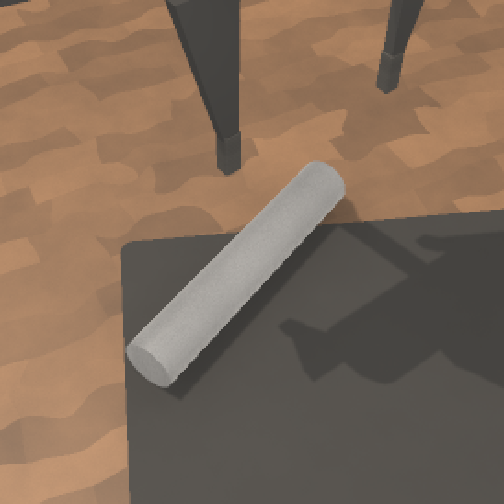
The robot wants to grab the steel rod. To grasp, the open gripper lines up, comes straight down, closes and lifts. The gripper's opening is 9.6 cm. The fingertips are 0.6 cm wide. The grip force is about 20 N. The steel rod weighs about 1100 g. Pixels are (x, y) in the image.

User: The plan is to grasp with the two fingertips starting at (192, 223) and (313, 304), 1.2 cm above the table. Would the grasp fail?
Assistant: No
